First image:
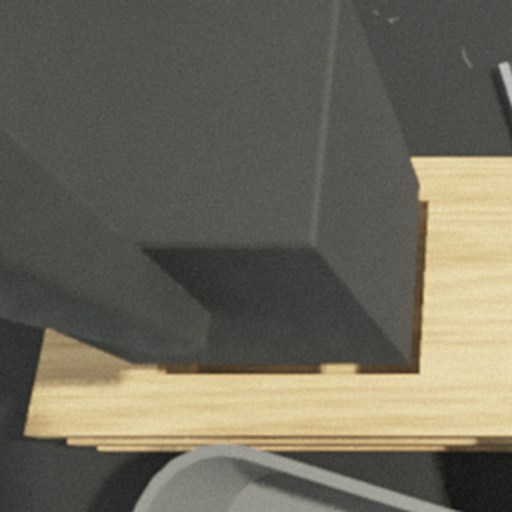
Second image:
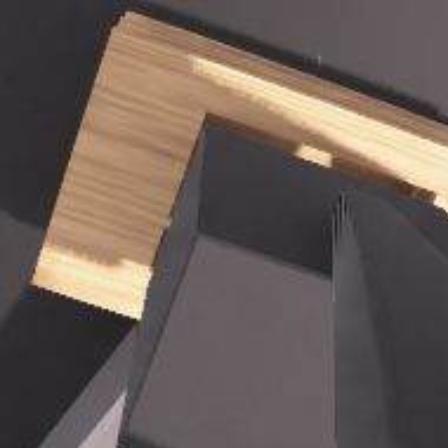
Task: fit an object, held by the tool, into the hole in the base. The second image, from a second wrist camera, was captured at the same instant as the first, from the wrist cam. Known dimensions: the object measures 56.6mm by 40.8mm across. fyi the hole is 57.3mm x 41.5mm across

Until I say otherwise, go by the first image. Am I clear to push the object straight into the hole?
Yes. It's lined up and straight, so push it straight in.
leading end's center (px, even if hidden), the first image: (283, 271)
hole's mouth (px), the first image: (297, 284)
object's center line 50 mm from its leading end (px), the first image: (171, 160)
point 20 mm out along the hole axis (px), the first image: (265, 252)
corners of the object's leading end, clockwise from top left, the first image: (167, 187), (418, 187), (408, 362), (138, 362)
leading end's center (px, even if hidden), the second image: (294, 248)
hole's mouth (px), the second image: (292, 233)
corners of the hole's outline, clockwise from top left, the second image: (206, 111), (438, 193), (369, 343), (148, 271)
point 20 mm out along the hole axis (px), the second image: (299, 266)
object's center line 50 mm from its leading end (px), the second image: (314, 354)
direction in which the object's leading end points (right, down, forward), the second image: [0.00, -0.31, 0.95]
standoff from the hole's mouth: 9.1 mm
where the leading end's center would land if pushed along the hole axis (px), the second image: (292, 233)
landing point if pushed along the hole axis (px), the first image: (296, 285)
